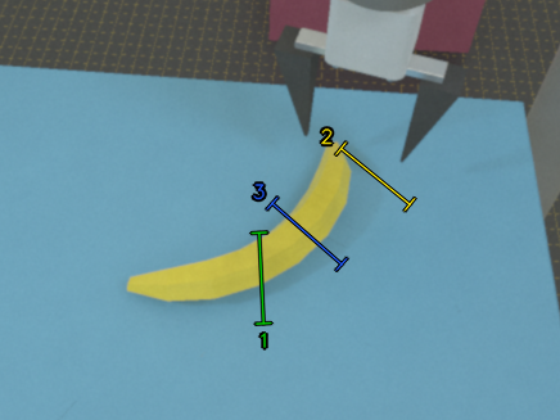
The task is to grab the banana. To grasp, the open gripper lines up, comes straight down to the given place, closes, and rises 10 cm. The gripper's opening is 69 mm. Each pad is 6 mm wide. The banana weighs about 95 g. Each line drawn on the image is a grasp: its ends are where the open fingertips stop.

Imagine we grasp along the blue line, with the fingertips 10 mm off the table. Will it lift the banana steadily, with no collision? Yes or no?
Yes
